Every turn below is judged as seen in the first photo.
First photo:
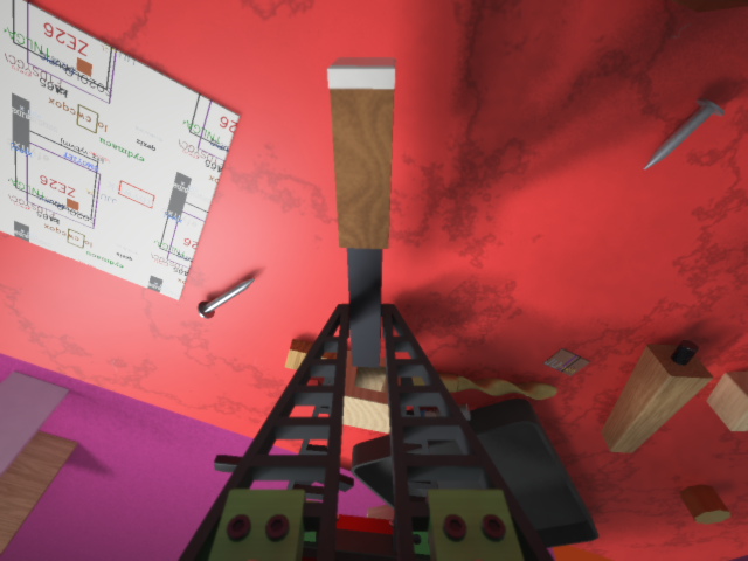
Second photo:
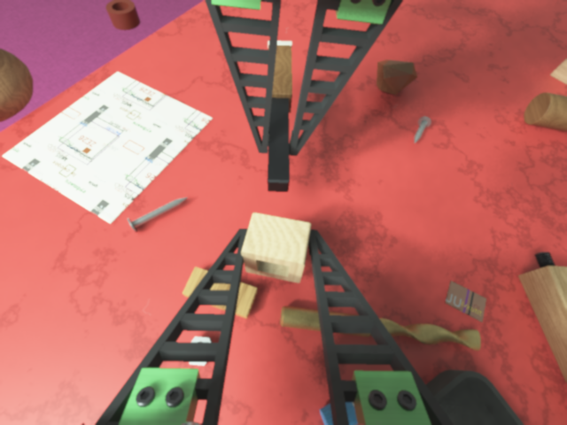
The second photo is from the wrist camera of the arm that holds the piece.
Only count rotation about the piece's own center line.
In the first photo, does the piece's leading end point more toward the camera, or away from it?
toward
